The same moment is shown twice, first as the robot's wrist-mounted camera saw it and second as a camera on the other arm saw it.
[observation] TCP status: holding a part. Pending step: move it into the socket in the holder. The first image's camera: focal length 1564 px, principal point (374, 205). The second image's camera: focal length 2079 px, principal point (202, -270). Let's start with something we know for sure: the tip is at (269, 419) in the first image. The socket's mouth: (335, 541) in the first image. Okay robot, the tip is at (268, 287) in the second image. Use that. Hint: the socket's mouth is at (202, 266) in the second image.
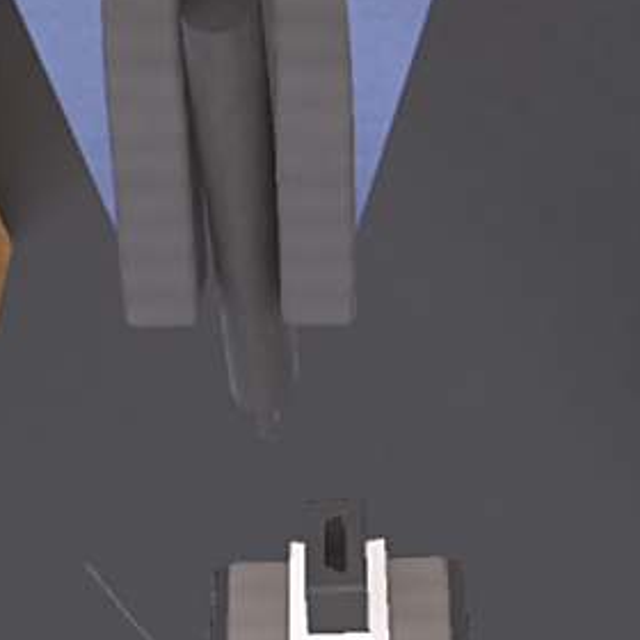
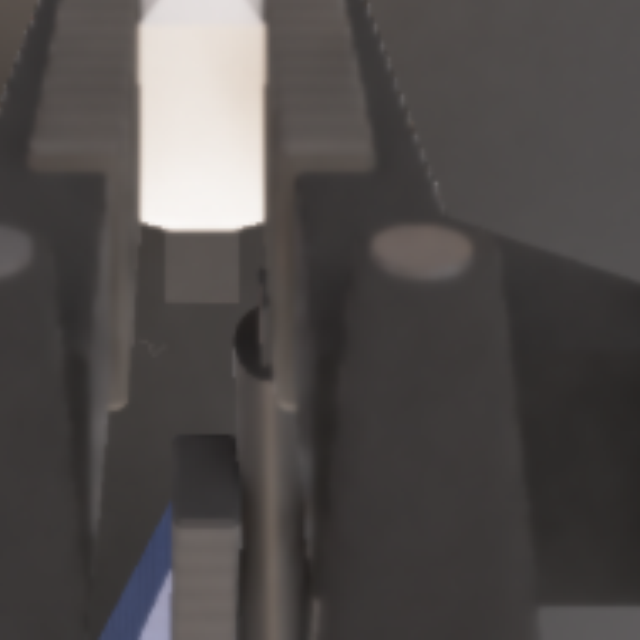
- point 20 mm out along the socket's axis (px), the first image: (326, 370)
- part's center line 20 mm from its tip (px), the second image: (270, 492)
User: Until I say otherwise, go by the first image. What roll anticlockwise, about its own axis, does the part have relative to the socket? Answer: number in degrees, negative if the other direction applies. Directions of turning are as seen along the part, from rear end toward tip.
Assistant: -1.0
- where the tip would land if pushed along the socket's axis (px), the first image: (274, 474)
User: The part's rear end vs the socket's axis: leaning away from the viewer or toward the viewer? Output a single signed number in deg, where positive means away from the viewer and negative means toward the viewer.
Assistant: +2.2
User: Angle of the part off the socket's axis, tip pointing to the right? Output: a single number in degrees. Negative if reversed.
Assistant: +1.2
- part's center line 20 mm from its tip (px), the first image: (247, 229)
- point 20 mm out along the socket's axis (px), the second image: (202, 490)
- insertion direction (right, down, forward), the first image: [0.02, 0.76, 0.65]
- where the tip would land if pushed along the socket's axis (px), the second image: (269, 209)
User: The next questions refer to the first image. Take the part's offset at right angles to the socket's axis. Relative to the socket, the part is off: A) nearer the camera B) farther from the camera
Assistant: B
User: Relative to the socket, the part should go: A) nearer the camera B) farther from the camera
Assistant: A
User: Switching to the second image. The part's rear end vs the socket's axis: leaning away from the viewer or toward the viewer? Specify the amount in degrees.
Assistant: 2.2 degrees away
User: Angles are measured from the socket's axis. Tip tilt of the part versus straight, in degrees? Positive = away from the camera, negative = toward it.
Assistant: -2.2°
